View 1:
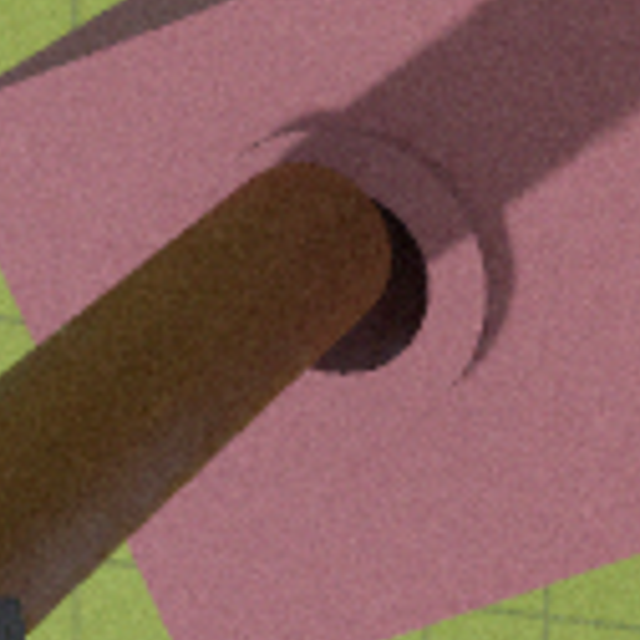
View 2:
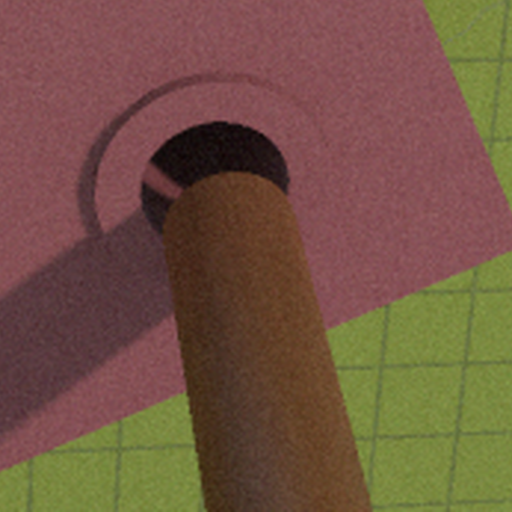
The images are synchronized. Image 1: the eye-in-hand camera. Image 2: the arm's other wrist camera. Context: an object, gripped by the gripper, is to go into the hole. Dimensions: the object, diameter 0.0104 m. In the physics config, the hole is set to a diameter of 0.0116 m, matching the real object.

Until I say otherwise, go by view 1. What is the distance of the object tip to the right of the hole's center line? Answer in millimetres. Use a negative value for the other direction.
-0.9

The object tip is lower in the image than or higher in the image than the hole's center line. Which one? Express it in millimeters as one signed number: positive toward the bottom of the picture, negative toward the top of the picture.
-2.7

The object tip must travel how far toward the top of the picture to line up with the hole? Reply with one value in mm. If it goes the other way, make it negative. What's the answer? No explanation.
-2.7
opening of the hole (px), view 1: (334, 280)
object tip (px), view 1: (305, 247)
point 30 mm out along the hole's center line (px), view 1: (121, 474)
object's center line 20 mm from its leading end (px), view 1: (165, 368)
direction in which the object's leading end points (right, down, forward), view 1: [0.16, -0.20, 0.97]
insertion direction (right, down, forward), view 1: [0.16, -0.20, 0.97]
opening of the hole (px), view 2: (215, 187)
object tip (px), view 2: (229, 230)
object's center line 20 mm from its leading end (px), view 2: (262, 388)
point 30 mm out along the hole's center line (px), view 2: (265, 430)
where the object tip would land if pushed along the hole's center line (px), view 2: (226, 216)
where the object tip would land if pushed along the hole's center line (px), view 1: (318, 236)

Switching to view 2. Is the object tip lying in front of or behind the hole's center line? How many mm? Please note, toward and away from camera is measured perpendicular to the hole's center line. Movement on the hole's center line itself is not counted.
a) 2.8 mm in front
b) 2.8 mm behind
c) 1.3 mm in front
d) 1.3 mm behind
b

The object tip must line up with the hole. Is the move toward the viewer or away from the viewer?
toward
